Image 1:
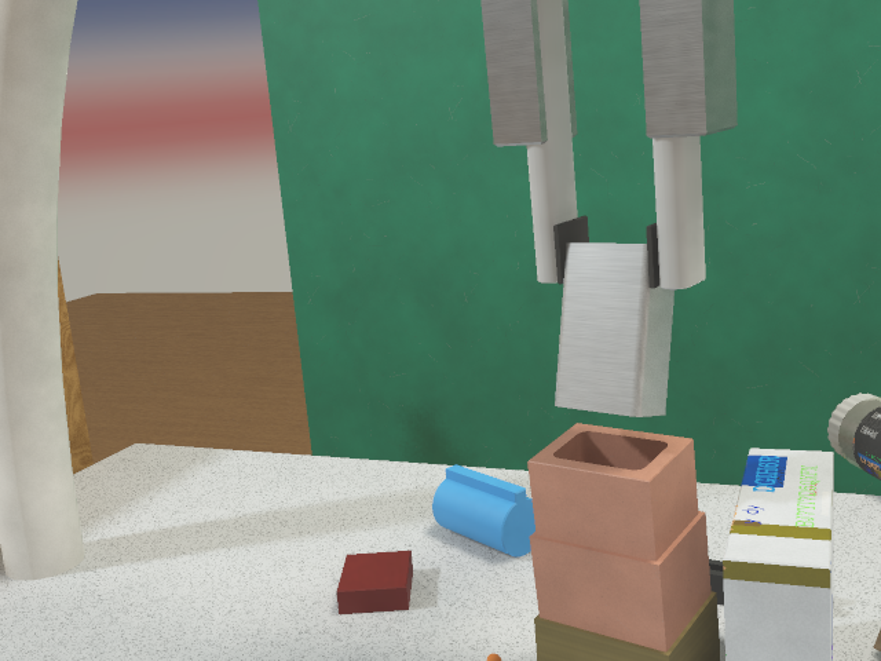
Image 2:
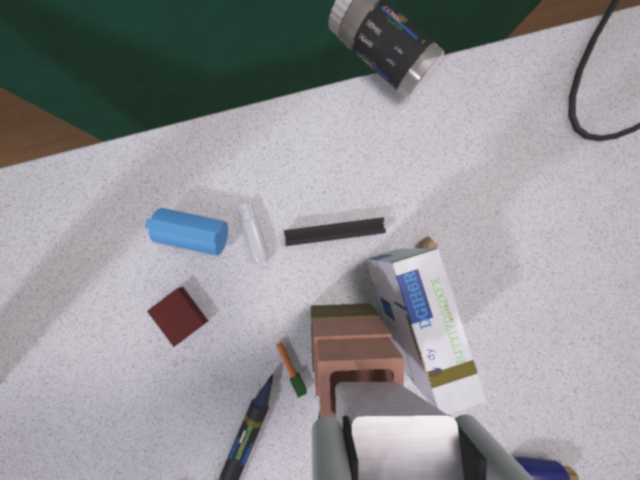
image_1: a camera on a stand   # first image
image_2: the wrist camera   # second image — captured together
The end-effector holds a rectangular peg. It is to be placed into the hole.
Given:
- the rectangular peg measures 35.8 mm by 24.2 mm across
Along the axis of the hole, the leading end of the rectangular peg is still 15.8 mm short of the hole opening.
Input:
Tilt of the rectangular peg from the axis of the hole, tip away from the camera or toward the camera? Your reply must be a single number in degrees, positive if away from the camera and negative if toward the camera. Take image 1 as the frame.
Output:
-17.2

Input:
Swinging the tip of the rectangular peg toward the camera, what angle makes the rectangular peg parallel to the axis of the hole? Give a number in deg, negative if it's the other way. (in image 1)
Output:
-17.2

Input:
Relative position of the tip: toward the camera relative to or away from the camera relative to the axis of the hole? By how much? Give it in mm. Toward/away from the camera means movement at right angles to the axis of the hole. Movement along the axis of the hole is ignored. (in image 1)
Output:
0 mm

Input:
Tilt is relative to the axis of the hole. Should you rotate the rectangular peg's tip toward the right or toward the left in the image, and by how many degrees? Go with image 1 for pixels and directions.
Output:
Toward the right, 9.6°

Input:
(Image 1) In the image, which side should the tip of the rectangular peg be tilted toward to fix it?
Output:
Right
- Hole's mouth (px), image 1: (610, 449)
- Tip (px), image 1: (609, 410)
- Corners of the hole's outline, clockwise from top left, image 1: (549, 456), (582, 430), (671, 442), (641, 471)
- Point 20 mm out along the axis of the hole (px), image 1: (605, 400)
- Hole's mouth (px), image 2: (362, 391)
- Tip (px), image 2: (369, 406)
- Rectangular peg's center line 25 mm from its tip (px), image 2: (380, 422)
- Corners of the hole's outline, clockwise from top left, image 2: (329, 371), (393, 368), (394, 411), (330, 414)
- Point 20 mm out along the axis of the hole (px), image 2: (369, 413)
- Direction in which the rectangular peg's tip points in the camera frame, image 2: [-0.02, 0.28, 0.96]
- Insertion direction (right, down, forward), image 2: [-0.02, -0.06, 1.00]
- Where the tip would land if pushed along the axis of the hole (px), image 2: (363, 389)
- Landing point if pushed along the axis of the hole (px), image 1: (613, 448)
